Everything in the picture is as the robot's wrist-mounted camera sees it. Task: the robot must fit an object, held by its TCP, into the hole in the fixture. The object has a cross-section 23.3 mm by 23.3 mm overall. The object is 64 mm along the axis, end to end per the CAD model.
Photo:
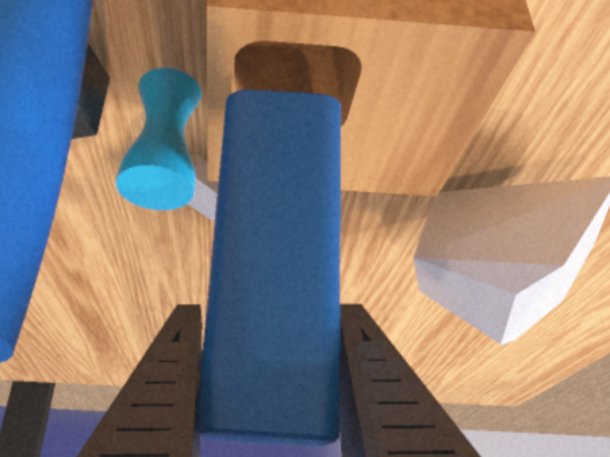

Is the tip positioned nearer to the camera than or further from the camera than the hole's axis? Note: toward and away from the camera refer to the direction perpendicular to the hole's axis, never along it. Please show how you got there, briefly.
Tip at [281, 122], hole at [293, 91]
Gap along the axis ≈ 10.3 mm
Pushed straight in, it lands at [281, 87]
Its miss has a component of 4.8 px nearer to the camera
Scale that way ≈ 3.25 px/mm
Offset = 4.8 / 3.25 = 1.5 mm
Final answer: Nearer
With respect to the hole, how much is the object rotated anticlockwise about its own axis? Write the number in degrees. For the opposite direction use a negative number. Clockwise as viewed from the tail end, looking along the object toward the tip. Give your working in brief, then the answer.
Across its tip, its midline runs from [230, 119] to [332, 125]
Matched to the hole, that would run from [230, 118] to [331, 126]
So it's rolled about 2° anticlockwise
Final answer: 2
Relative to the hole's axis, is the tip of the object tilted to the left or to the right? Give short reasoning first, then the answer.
Tip at [281, 122]
50 mm back along its center line: [269, 356]
If it were straight, that would be at [276, 345]
The difference has a component of 8.0 px to the left
At about 5.68 px/mm, that's 8.0 / 5.68 = 1.4 mm
Its tail end leans asin(1.4 / 50) = 2° that way, so its tip points to the right
Final answer: Right
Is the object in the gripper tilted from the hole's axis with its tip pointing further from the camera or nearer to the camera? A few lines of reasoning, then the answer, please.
Tip at [281, 122]
50 mm back along its center line: [269, 356]
If it were straight, that would be at [276, 345]
The difference has a component of 13.8 px further from the camera
At about 1.92 px/mm, that's 13.8 / 1.92 = 7.2 mm
Its tail end leans asin(7.2 / 50) = 8° that way, so its tip points nearer to the camera
Final answer: Nearer
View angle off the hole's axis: 45°
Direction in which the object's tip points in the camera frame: [0.06, -0.93, 0.37]
